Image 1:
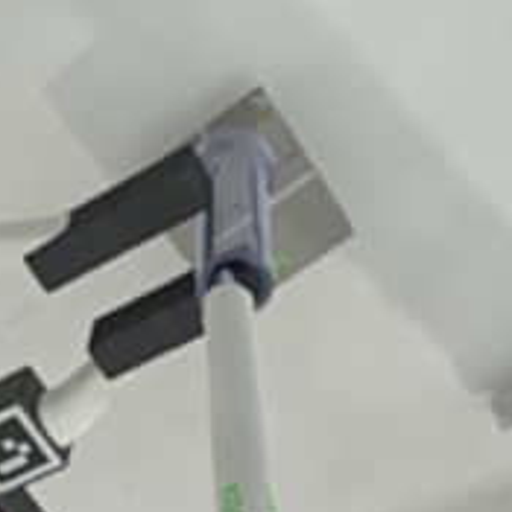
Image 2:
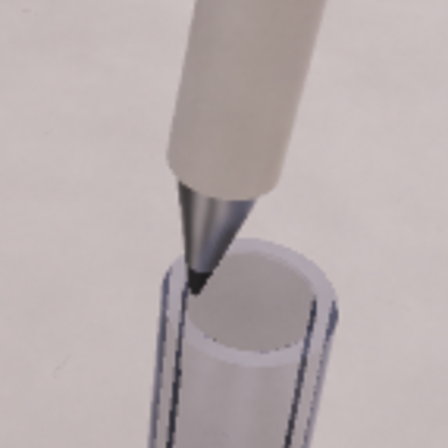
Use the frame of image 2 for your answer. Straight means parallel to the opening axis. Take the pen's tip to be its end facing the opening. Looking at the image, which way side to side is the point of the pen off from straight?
Left
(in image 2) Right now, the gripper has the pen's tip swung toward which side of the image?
Left
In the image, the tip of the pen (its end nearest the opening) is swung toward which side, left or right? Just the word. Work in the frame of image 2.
left
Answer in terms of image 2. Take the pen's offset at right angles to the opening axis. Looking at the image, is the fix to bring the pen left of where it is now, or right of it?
The fix is to bring it right.
